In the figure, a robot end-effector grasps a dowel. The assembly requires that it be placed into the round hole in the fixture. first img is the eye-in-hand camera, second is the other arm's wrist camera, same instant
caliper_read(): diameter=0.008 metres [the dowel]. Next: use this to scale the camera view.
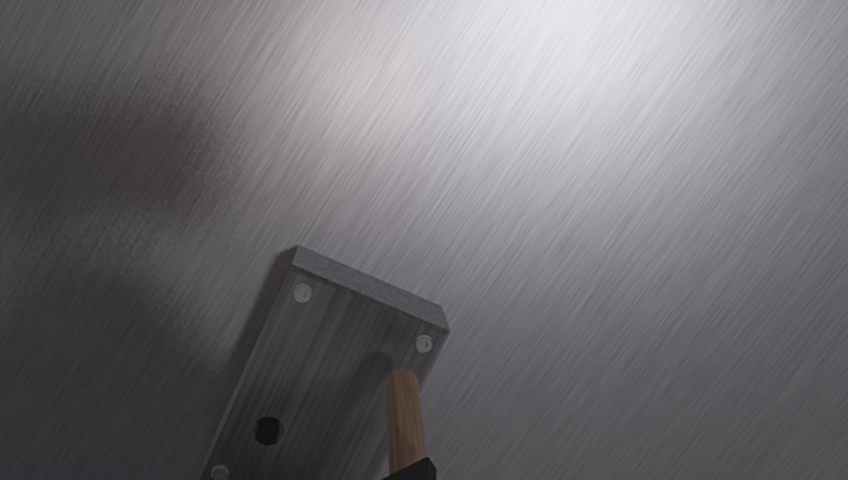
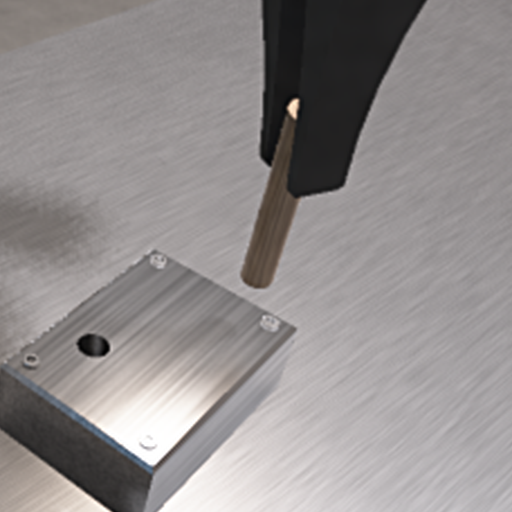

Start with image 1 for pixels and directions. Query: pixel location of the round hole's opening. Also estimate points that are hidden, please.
(268, 431)
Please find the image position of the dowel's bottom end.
(401, 382)
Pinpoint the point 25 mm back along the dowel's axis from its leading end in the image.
(407, 454)
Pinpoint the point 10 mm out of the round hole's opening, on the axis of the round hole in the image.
(263, 450)
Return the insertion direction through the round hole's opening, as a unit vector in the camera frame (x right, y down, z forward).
[-0.09, -0.23, 0.97]
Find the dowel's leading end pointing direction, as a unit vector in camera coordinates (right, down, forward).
[-0.08, -0.41, 0.91]
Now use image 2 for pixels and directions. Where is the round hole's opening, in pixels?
(93, 345)
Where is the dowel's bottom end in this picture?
(256, 276)
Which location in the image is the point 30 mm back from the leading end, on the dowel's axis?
(283, 192)
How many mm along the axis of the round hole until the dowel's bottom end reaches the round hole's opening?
17.1 mm
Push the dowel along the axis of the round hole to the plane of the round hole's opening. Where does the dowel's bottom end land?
(241, 326)
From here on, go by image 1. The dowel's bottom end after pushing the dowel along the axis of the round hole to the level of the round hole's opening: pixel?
(398, 355)
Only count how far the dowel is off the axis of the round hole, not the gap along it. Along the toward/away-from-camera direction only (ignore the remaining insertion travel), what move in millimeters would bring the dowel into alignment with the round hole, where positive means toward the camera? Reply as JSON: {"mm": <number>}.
{"mm": -23.9}
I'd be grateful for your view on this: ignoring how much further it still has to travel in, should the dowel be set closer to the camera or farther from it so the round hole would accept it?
farther
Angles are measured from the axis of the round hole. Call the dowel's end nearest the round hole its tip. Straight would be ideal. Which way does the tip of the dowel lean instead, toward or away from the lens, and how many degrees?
Toward the lens, 11.5°
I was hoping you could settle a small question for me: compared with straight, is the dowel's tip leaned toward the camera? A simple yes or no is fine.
Yes
